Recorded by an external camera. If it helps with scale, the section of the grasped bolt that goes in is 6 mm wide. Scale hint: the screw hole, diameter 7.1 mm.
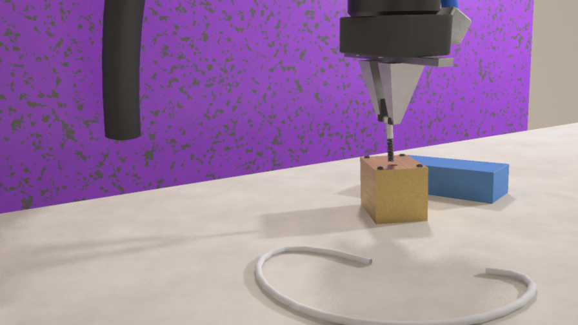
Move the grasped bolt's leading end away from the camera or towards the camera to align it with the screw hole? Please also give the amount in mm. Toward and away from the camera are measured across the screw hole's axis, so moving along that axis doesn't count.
Unclear from this view: somewhere between 16.0 mm towards and 2.0 mm away. I'd look again from closer, or from another side.
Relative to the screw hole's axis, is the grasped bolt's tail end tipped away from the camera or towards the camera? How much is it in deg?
Unclear from this view: probably between 1.0° away and 33.0° away. A closer look or another angle would help.
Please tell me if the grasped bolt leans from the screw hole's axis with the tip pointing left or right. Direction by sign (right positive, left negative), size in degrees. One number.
+2.7
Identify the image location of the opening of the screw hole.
(393, 165)
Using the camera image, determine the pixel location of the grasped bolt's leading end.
(391, 161)
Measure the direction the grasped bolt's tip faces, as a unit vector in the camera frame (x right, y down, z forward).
[0.07, 0.99, 0.10]
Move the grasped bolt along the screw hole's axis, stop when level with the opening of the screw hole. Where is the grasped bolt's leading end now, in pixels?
(391, 164)
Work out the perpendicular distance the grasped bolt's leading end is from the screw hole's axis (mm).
3.7
